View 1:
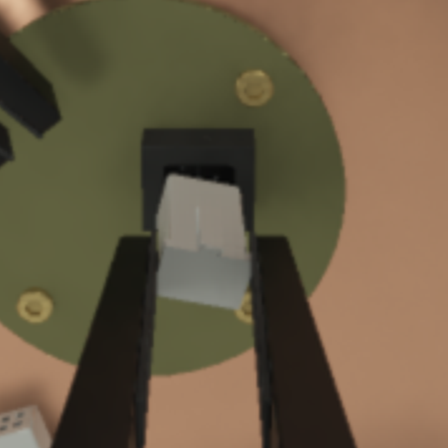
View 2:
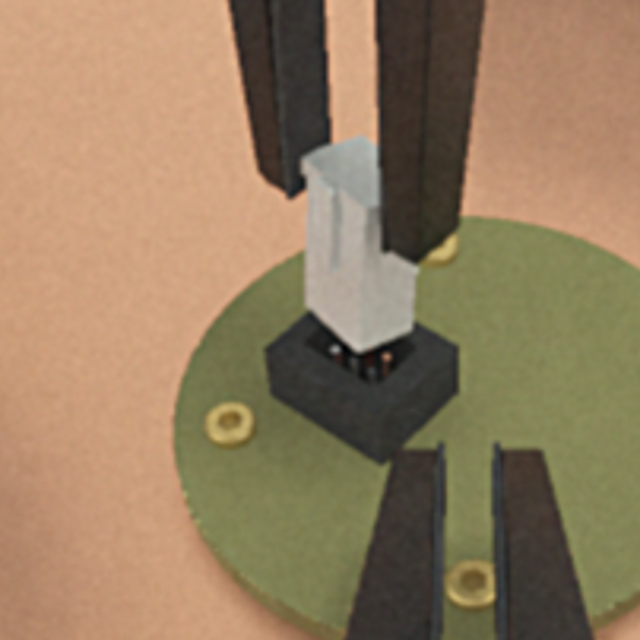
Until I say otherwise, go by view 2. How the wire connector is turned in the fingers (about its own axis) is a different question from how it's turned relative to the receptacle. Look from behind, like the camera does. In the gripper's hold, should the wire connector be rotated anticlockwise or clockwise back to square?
It should be rotated anticlockwise by 13.9 degrees.
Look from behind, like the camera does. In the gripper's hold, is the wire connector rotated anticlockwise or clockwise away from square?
It's rotated clockwise by 13.9 degrees.
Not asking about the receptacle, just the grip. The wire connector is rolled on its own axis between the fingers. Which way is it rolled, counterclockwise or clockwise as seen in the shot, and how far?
Clockwise, 13.9°
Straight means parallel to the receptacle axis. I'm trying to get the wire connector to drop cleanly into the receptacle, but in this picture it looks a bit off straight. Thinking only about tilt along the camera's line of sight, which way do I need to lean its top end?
Toward the camera
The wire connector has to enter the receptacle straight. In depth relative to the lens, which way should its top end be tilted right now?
Toward the lens
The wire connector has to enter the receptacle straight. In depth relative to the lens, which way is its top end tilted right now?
Away from the lens
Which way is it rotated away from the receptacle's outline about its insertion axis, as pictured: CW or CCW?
CW
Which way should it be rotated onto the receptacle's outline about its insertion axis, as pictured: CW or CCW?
CCW
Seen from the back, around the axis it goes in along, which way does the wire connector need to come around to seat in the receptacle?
Counterclockwise
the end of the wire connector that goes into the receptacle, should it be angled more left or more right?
right
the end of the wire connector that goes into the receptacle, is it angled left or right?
left
